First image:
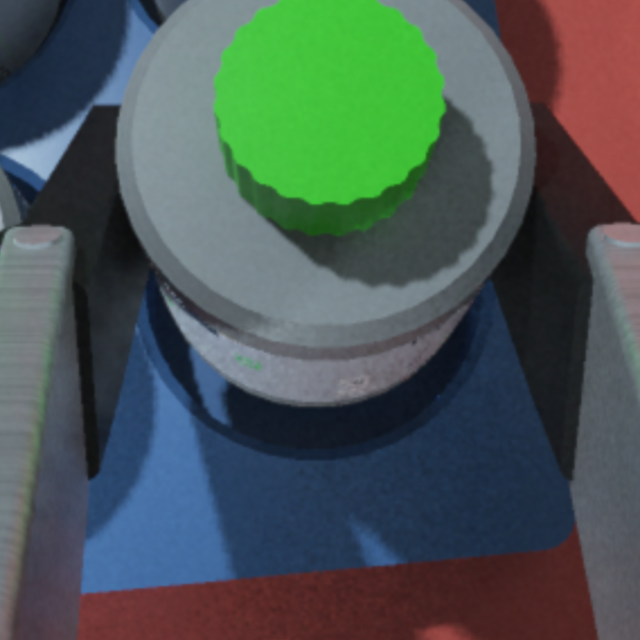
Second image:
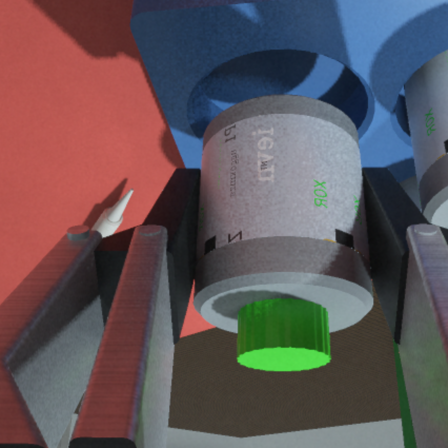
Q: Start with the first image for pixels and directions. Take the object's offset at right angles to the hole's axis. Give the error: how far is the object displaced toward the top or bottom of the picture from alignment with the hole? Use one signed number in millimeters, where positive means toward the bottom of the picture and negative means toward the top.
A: -1.5 mm

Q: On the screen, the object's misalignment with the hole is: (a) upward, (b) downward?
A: (a) upward
